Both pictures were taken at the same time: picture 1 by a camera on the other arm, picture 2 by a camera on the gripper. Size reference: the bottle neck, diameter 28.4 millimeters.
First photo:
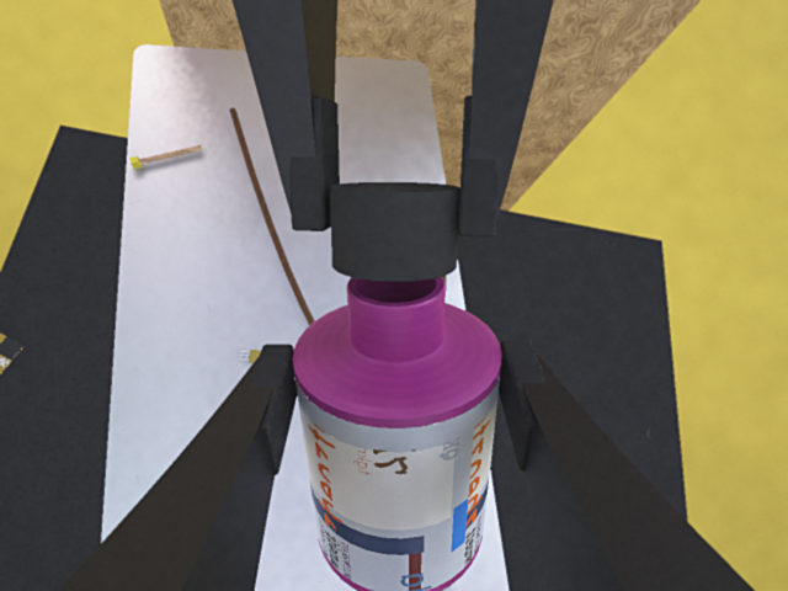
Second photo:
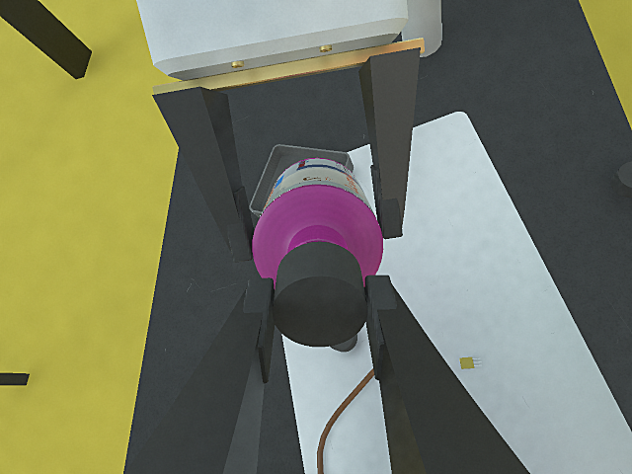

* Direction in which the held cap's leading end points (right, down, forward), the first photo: [-0.01, 0.96, 0.28]
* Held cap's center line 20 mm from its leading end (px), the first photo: (395, 193)
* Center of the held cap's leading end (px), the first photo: (394, 265)
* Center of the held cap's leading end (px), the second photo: (319, 276)
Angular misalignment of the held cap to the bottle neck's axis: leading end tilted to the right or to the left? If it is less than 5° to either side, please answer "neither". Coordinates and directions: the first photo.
neither
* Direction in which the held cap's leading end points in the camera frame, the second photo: [-0.02, -0.51, 0.86]
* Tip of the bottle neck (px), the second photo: (318, 270)
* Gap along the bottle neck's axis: 5.3 mm
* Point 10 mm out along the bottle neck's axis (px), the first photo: (395, 250)
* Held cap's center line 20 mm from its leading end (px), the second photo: (320, 310)
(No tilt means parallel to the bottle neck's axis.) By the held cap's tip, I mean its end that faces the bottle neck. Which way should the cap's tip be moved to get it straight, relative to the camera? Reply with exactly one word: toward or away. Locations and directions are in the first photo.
away
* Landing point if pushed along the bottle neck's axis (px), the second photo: (319, 270)
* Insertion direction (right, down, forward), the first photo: [0.01, 0.89, 0.46]
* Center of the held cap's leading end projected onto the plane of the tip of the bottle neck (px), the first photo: (394, 282)
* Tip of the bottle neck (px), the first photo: (396, 282)
